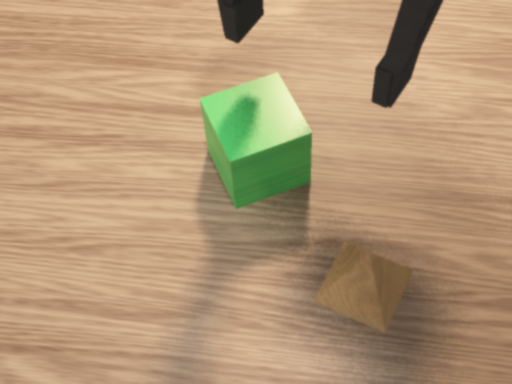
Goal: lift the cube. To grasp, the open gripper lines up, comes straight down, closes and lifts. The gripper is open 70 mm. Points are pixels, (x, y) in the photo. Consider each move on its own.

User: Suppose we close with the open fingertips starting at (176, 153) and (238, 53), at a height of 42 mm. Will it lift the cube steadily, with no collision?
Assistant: No

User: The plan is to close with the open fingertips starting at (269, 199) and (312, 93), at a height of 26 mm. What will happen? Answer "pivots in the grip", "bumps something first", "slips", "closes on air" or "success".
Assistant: slips

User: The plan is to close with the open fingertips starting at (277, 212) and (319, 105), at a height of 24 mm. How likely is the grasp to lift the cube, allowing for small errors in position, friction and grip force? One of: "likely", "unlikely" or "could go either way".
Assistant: unlikely

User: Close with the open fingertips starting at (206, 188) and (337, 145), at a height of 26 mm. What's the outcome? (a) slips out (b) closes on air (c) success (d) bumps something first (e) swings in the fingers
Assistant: c

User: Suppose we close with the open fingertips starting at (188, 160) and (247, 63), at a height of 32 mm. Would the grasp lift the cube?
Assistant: No

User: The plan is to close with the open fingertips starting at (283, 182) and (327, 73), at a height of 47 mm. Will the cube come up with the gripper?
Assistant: No

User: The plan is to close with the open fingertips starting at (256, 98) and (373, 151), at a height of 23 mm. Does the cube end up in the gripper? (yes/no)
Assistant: no

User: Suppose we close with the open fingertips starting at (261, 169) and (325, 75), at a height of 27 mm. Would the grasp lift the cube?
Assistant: No.

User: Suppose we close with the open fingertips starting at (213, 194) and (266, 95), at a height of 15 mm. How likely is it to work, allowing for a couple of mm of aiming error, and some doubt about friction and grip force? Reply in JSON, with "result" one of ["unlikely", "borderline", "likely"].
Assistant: {"result": "borderline"}

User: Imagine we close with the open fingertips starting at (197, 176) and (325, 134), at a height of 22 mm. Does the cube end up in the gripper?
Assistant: Yes.
